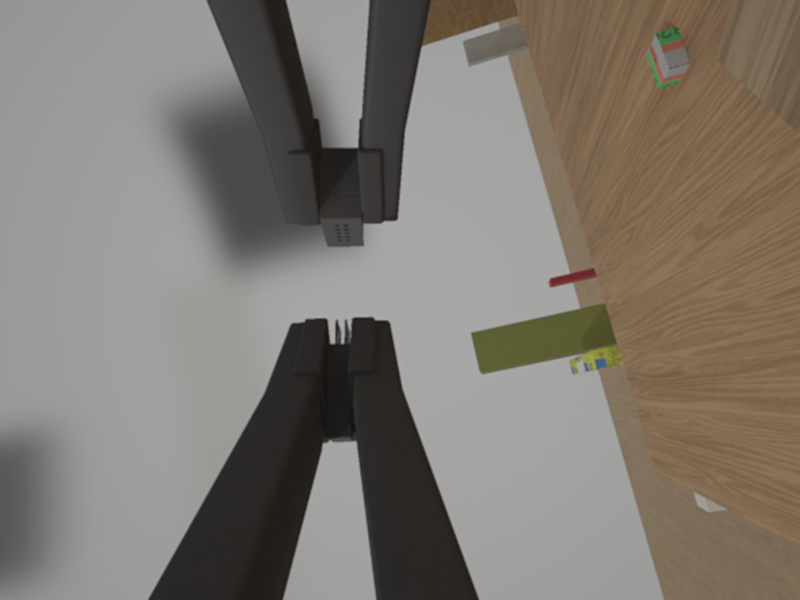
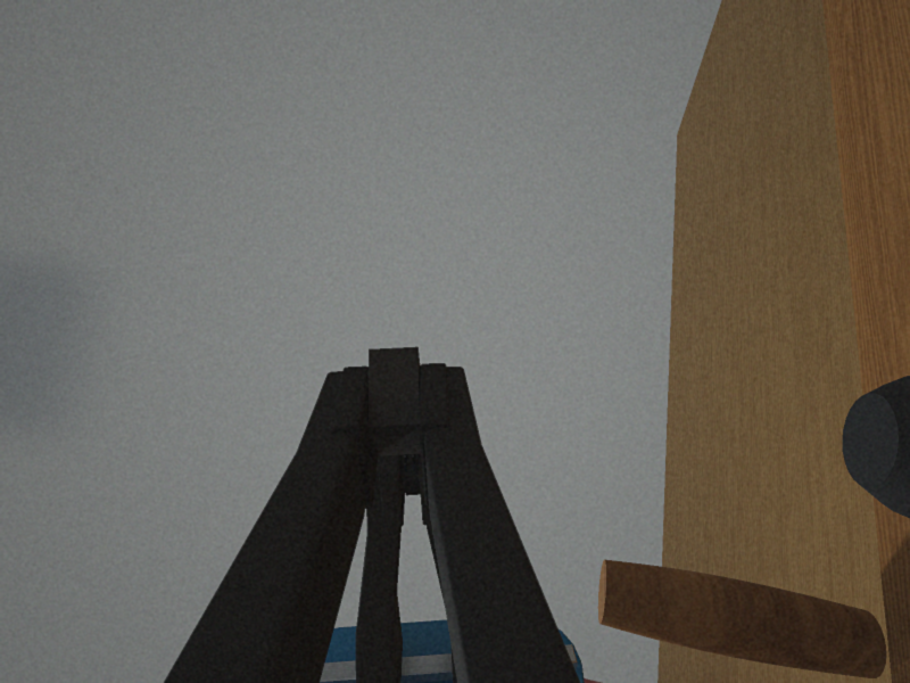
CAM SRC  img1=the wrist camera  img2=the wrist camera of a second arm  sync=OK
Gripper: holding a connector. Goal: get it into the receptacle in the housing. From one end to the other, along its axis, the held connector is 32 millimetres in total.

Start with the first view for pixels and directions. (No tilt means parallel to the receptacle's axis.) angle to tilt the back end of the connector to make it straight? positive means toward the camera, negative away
-3°
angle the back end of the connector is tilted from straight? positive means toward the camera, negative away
+3°
